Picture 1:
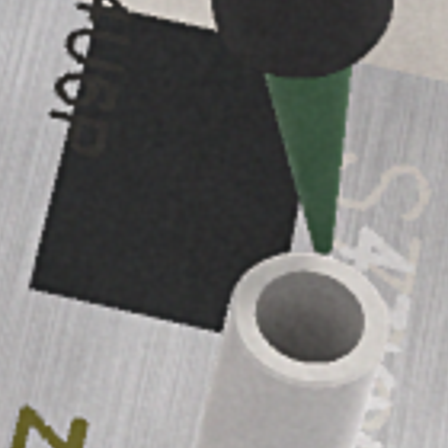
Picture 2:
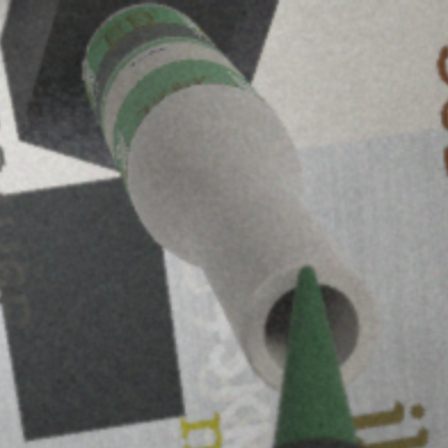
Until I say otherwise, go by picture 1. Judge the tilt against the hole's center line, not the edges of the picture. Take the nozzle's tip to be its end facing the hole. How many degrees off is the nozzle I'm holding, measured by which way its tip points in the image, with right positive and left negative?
9°
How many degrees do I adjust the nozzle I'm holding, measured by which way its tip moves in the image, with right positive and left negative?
-9°
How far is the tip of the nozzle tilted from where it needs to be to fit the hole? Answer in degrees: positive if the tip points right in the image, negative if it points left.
+9°
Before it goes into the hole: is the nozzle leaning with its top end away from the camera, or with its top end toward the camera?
toward
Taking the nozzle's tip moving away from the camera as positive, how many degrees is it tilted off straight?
10°
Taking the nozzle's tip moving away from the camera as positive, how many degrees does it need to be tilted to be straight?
-10°
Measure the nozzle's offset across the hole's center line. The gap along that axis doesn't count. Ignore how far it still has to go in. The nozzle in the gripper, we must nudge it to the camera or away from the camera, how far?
To the camera, 6.0 mm.
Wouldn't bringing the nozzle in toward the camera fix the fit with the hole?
Yes
